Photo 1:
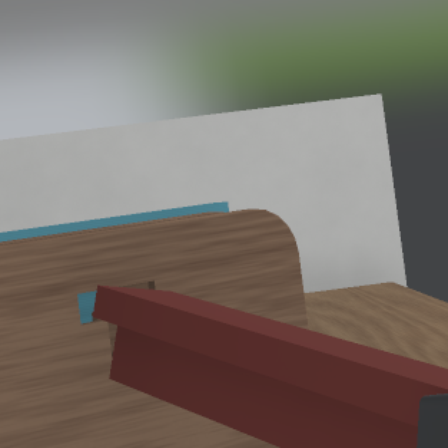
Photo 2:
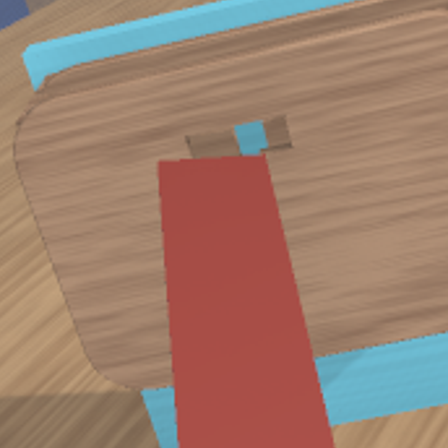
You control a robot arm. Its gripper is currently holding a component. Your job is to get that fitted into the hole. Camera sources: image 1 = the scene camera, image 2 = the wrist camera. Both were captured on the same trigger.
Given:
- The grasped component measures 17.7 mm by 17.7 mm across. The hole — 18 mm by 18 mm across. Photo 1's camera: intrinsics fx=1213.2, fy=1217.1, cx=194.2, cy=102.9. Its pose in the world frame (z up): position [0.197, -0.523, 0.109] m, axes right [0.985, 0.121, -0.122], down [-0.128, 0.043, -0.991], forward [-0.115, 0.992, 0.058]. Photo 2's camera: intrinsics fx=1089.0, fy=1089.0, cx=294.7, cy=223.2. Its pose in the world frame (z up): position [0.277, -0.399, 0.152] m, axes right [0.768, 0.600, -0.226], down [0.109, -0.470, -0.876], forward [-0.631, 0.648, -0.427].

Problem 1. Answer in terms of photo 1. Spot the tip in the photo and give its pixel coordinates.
[124, 332]
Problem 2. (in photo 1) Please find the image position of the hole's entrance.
[121, 330]
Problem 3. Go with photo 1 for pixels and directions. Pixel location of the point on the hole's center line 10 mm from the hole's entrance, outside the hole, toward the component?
[144, 333]
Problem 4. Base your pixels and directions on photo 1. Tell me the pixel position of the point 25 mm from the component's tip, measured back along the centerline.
[203, 359]
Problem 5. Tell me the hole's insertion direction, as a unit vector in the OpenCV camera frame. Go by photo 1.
[-0.51, 0.11, 0.85]
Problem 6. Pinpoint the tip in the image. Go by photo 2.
[212, 199]
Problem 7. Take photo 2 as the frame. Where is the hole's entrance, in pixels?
[247, 172]
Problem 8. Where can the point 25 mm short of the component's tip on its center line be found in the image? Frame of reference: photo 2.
[225, 288]
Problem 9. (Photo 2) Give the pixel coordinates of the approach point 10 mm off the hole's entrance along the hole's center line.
[244, 195]
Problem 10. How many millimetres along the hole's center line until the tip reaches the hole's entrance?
12 mm
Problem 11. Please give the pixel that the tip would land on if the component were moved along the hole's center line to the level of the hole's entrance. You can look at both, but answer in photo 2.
[216, 172]
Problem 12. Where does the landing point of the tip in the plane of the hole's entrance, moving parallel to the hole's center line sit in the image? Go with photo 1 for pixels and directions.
[98, 329]
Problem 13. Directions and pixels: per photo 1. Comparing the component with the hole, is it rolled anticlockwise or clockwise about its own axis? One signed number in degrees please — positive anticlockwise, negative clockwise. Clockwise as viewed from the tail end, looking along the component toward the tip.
-13
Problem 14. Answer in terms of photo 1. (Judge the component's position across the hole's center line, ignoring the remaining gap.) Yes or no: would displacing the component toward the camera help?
No
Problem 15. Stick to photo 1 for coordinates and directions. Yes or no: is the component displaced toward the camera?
Yes
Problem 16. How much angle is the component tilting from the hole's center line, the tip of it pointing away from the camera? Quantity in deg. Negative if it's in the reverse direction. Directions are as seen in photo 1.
-8
